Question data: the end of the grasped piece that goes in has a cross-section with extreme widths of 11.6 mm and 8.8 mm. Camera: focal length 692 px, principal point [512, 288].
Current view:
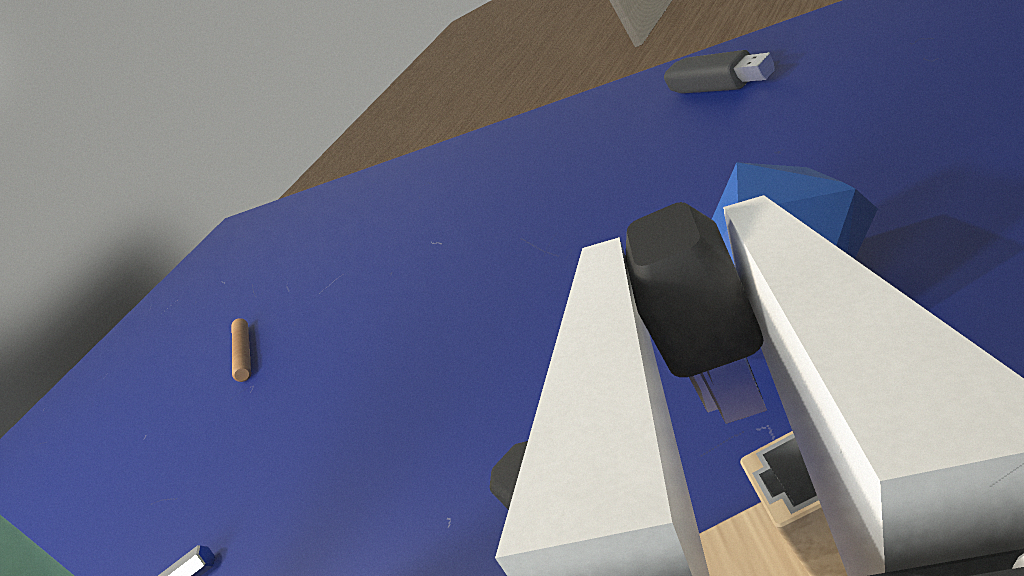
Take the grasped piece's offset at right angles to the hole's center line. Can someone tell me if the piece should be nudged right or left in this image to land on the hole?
It should be nudged right.
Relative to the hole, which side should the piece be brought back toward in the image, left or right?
Right
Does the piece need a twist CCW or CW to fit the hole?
It needs a 9° twist CCW.
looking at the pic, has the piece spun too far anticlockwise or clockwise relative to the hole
clockwise
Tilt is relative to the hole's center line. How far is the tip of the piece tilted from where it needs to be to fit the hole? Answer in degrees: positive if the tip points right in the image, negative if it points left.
-5°
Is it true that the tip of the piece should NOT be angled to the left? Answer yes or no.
yes
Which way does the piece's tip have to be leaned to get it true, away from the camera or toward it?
Toward
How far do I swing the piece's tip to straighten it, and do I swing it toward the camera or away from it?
4°, toward the camera
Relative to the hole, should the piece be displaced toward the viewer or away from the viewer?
Toward the viewer
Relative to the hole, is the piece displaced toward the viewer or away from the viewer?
Away from the viewer
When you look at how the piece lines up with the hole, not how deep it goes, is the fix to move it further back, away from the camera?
No
